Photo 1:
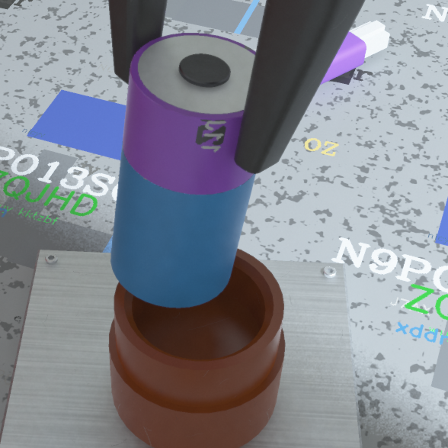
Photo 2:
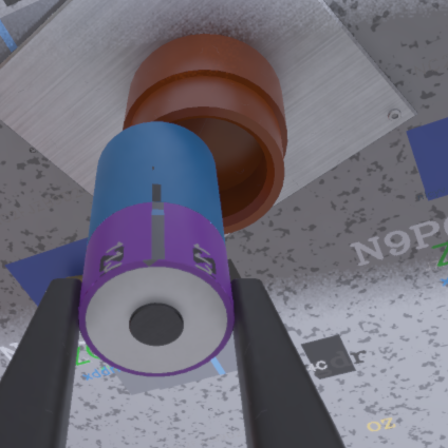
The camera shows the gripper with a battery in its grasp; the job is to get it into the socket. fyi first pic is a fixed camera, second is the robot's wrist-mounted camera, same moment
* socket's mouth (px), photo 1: (198, 301)
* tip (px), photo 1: (170, 262)
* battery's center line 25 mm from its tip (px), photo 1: (182, 194)
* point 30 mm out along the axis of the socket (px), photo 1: (202, 220)
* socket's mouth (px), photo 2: (203, 175)
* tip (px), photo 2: (156, 174)
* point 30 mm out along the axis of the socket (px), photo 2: (202, 246)
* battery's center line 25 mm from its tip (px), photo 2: (156, 225)
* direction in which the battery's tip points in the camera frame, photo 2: [0.00, -0.56, 0.83]
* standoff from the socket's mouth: 3.0 mm
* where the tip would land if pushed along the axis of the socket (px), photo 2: (157, 168)
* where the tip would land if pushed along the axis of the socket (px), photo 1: (170, 270)
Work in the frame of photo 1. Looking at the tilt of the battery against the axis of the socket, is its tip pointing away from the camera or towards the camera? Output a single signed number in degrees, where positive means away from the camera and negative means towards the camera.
-2
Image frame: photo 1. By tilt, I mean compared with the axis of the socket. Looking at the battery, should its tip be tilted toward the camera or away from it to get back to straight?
away
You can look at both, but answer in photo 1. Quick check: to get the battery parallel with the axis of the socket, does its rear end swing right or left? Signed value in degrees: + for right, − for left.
-6
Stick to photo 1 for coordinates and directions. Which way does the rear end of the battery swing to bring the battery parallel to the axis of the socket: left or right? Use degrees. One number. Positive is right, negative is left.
-6
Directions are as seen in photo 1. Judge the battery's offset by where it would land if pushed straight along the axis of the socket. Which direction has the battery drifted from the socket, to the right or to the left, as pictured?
It has drifted to the left.
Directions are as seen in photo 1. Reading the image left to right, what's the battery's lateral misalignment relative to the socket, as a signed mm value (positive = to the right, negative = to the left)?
-7.8 mm
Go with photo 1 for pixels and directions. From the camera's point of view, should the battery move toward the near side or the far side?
Toward the near side.
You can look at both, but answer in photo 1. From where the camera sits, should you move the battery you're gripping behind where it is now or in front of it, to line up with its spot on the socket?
In front
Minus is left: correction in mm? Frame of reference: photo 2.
13.1 mm
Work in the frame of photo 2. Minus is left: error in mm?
-13.1 mm
